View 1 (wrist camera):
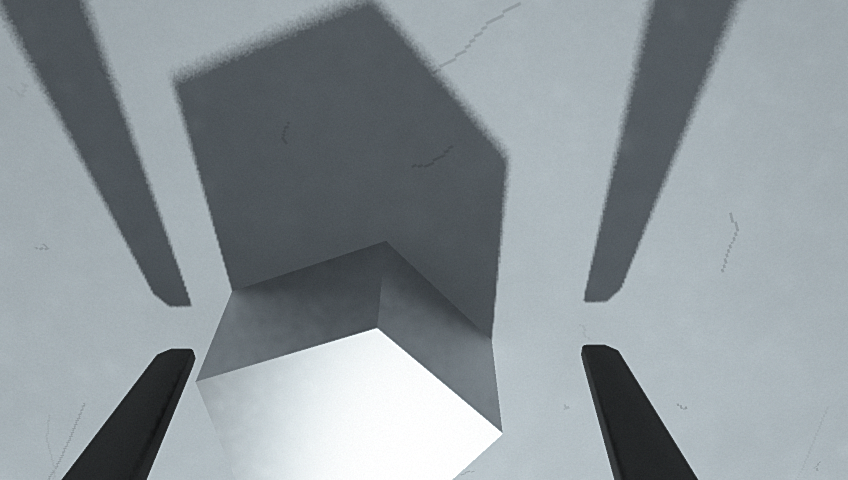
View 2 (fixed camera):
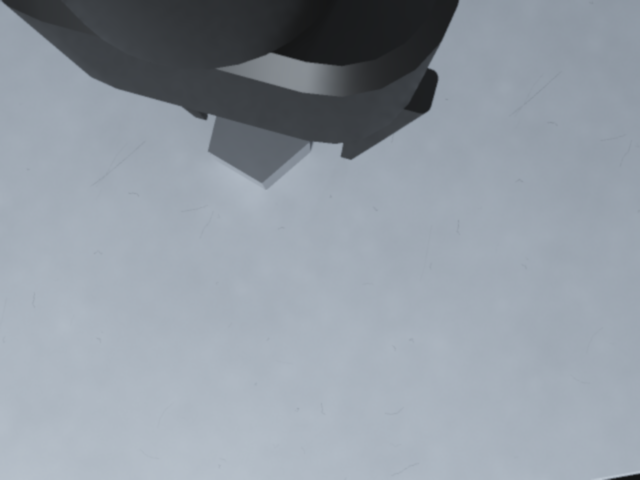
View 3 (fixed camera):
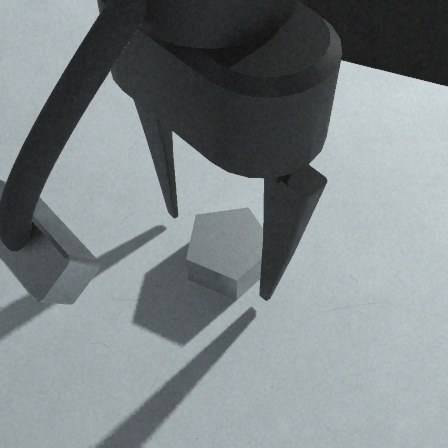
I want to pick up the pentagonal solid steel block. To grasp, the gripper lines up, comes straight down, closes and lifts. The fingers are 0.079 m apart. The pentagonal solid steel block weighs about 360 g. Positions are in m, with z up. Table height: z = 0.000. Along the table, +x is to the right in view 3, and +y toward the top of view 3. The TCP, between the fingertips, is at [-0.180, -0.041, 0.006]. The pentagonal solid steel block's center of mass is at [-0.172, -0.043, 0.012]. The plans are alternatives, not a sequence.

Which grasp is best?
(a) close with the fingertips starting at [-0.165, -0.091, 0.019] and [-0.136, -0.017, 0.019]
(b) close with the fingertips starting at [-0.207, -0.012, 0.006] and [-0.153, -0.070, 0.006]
(b)

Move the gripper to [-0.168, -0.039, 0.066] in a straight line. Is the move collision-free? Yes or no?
Yes

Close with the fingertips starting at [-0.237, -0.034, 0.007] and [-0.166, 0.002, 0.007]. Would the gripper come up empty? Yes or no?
Yes

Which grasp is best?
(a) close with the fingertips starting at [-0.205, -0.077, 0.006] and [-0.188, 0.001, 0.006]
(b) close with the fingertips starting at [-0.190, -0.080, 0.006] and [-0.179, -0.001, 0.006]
(b)

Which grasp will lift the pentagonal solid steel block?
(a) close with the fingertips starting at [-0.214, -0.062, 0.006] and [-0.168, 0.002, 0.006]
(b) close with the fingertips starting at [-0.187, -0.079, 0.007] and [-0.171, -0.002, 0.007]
(b)

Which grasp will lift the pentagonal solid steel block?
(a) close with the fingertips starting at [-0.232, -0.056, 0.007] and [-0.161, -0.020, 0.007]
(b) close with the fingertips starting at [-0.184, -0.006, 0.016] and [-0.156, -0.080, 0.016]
(b)
